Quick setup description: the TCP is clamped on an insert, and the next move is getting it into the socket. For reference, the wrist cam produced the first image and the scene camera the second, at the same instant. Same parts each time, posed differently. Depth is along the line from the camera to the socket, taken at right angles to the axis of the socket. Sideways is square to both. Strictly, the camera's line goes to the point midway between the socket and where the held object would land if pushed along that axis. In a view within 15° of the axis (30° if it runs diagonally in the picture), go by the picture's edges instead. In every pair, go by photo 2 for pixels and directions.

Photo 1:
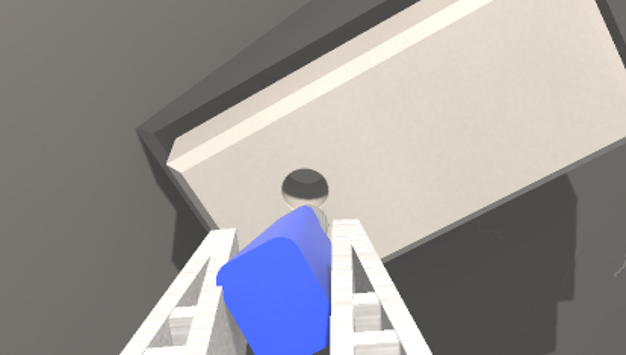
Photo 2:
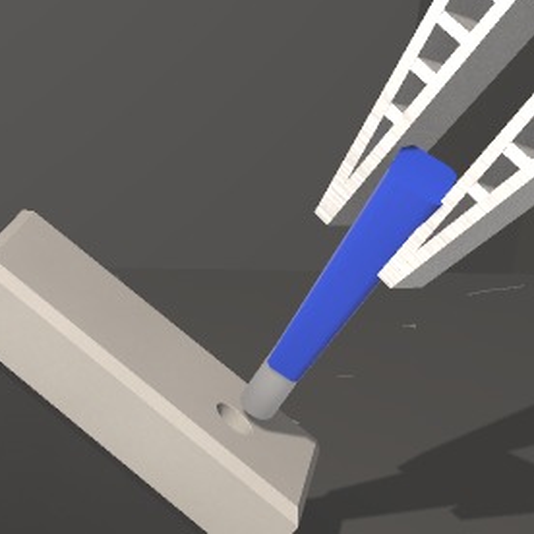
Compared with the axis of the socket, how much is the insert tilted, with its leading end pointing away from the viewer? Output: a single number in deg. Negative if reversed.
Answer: 16
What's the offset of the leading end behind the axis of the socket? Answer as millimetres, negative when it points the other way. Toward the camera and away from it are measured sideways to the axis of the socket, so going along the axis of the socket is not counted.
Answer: 4.4
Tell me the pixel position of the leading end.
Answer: [256, 405]
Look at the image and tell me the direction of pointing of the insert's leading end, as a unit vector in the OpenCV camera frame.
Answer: [-0.33, 0.75, 0.57]

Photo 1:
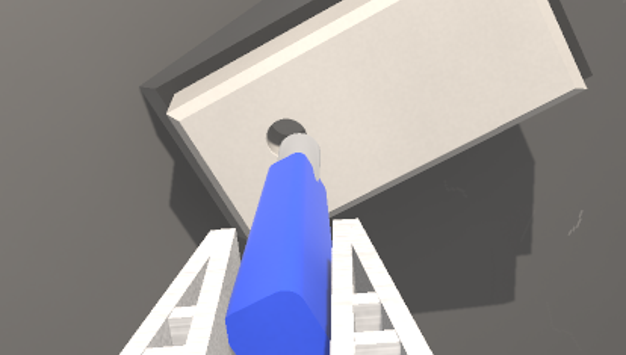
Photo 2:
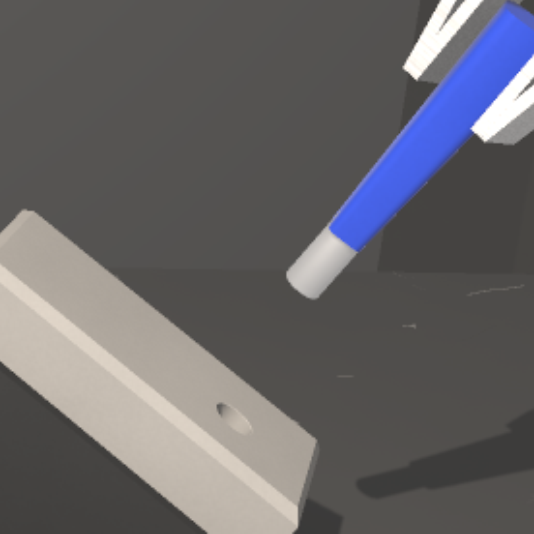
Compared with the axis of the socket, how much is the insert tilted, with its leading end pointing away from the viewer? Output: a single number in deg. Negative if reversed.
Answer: 0
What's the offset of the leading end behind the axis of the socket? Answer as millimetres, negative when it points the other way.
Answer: -6.6
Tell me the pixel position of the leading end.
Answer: [301, 285]
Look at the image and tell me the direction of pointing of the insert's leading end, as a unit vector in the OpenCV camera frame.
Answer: [-0.54, 0.76, 0.36]

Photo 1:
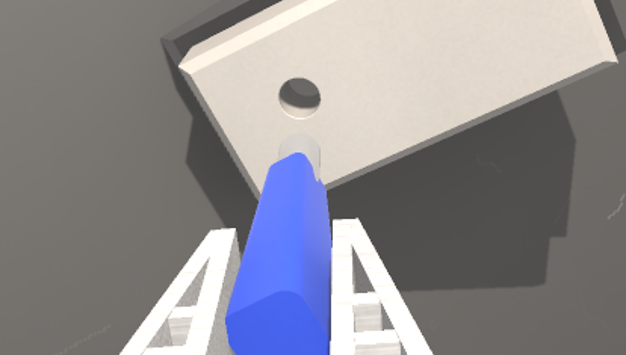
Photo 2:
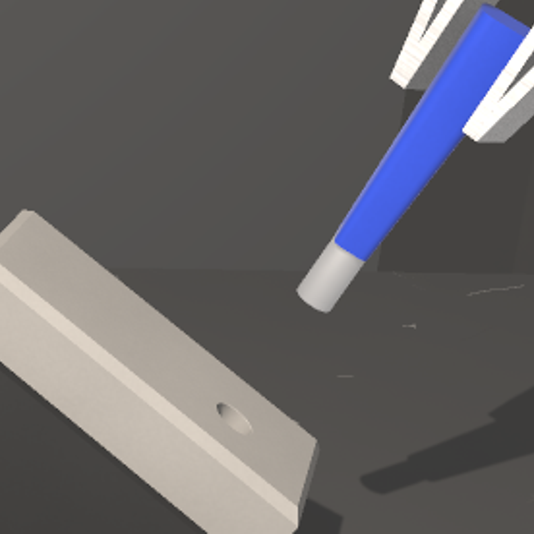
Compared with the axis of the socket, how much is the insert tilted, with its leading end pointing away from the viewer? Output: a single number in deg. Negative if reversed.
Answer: -1
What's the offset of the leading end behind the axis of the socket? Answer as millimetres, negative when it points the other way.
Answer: 0.6
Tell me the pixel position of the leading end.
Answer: [313, 300]
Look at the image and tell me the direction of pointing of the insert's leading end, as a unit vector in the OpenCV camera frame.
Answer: [-0.47, 0.82, 0.32]

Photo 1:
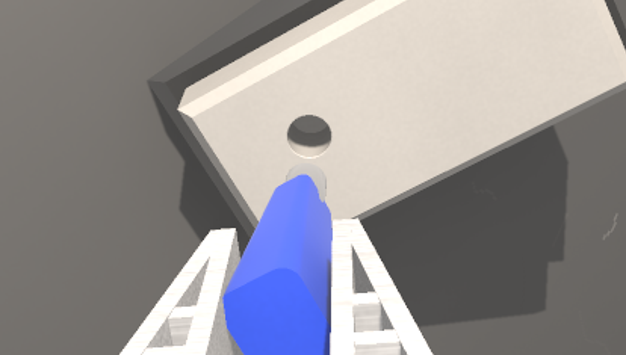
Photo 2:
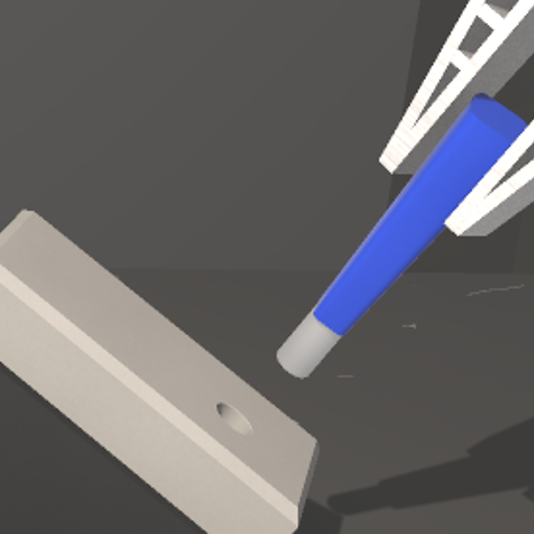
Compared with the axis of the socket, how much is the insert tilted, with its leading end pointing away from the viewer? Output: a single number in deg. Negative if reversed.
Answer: 7
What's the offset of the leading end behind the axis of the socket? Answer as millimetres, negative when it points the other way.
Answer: 2.2
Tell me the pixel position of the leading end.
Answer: [292, 364]
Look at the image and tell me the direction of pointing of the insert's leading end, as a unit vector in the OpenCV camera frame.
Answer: [-0.46, 0.76, 0.46]
